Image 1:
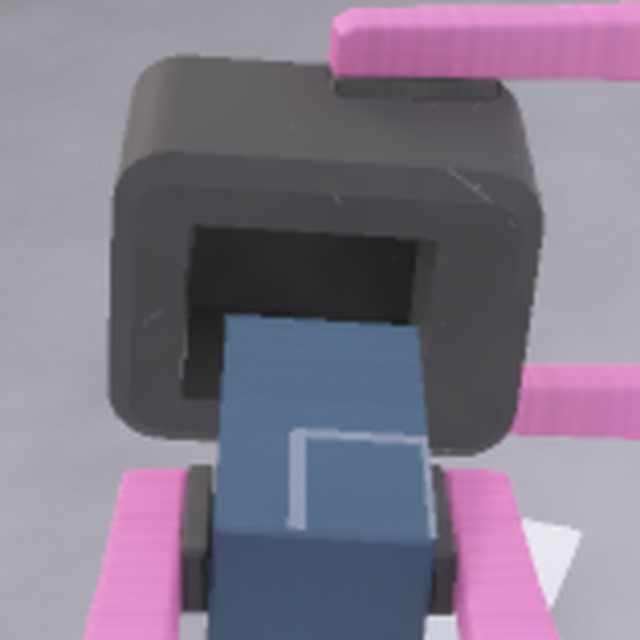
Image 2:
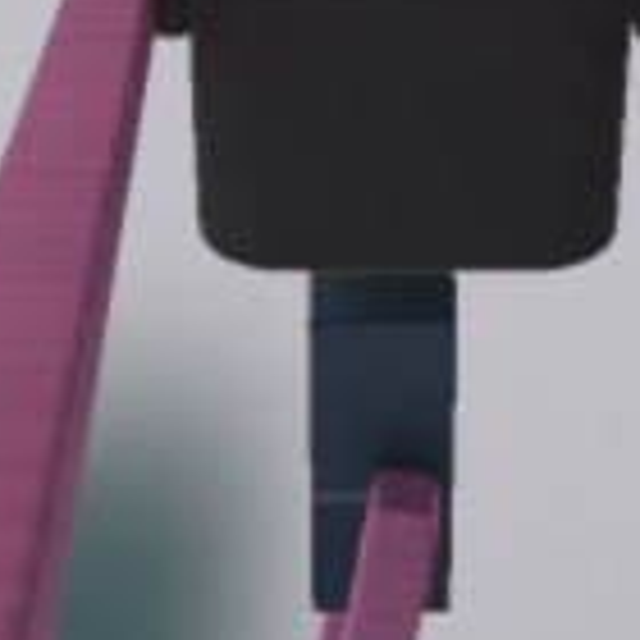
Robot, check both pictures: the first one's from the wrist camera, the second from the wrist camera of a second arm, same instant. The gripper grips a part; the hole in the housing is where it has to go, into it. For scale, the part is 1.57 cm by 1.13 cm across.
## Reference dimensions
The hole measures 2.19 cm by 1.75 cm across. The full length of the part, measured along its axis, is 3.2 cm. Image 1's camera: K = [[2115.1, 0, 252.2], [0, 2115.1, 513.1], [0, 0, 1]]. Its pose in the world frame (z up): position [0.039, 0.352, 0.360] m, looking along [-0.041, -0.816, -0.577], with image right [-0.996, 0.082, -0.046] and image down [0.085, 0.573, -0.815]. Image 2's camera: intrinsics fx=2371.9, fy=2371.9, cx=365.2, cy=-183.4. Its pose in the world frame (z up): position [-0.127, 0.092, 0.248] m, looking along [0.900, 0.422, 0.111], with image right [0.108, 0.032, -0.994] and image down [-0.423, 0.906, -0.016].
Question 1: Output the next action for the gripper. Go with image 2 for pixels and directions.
It's lined up and straight, so guide it straight in.
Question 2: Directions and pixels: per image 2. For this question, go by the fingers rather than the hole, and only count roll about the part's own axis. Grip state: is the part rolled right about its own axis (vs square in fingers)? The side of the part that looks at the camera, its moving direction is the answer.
yes
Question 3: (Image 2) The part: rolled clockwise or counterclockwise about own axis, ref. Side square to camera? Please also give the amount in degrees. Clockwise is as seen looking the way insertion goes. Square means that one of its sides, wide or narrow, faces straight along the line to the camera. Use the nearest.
clockwise, 1°
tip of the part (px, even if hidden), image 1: (317, 378)
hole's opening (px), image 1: (306, 321)
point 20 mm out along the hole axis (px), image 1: (306, 435)
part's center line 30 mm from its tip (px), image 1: (318, 581)
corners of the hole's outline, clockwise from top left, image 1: (188, 224), (438, 240), (418, 412), (180, 398)
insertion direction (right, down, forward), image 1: [0.02, -0.54, 0.84]
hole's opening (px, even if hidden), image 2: (404, 107)
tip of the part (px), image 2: (382, 249)
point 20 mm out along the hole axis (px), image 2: (402, 307)
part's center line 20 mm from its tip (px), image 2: (381, 435)
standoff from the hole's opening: 13.3 mm
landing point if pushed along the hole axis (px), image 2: (382, 114)
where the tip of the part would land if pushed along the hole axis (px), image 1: (316, 305)
